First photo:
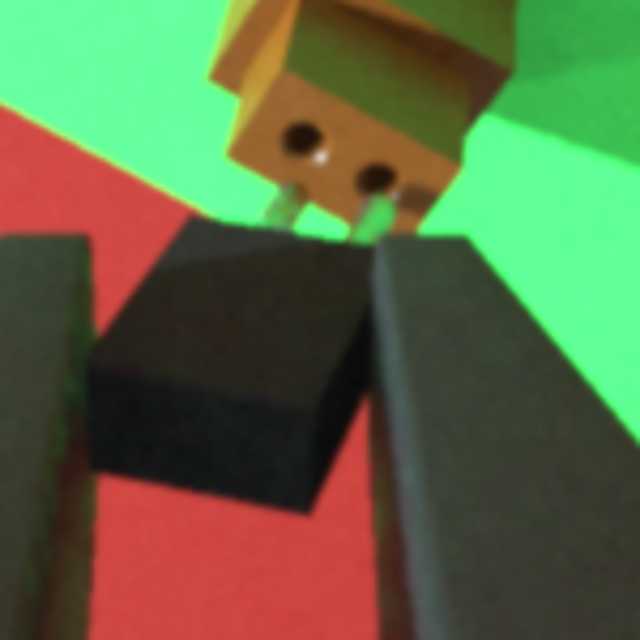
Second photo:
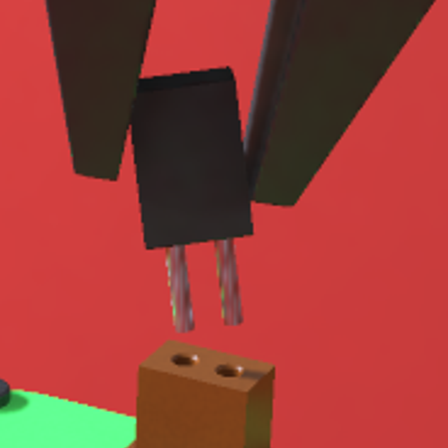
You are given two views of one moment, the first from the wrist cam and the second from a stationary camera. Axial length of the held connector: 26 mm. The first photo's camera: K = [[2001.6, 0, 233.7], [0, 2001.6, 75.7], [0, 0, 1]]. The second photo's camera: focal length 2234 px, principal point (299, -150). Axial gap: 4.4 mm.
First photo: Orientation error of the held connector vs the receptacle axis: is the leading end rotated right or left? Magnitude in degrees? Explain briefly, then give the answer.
Leading end at (335, 203)
20 mm back along its center line: (233, 375)
If it were straight, that would be at (297, 425)
The difference has a component of 71.4 px left
At about 20.68 px/mm, that's 71.4 / 20.68 = 3.5 mm
Its rear end leans asin(3.5 / 20) = 10° that way, so its leading end points right
Final answer: 10° right

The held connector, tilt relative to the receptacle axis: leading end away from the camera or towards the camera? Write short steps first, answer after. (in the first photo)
Leading end at (335, 203)
20 mm back along its center line: (233, 375)
If it were straight, that would be at (297, 425)
The difference has a component of 31.9 px towards the camera
At about 16.31 px/mm, that's 31.9 / 16.31 = 2.0 mm
Its rear end leans asin(2.0 / 20) = 6° that way, so its leading end points away from the camera
Final answer: away

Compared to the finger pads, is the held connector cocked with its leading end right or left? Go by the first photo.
right

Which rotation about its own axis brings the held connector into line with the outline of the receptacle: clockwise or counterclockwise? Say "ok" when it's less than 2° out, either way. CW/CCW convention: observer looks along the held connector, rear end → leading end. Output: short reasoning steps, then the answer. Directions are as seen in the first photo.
Across its leading end, its midline runs from (277, 194) to (395, 213)
Matched to the receptacle, that would run from (285, 169) to (386, 238)
So it's rolled about 28° counterclockwise
Final answer: clockwise
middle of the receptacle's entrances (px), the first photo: (342, 163)
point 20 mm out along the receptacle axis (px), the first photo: (306, 369)
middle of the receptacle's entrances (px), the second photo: (207, 365)
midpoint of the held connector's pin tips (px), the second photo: (209, 325)
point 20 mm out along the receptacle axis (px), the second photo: (216, 182)
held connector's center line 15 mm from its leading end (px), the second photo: (192, 184)
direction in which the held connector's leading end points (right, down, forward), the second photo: [0.11, 0.99, 0.11]
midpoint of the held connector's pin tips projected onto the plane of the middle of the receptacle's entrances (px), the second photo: (207, 365)
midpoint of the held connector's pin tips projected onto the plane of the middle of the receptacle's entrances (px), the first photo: (342, 163)

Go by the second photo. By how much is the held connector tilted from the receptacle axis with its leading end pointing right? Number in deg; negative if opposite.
10

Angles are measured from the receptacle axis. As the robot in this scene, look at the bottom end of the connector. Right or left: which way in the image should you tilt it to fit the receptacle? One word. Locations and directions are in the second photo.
left
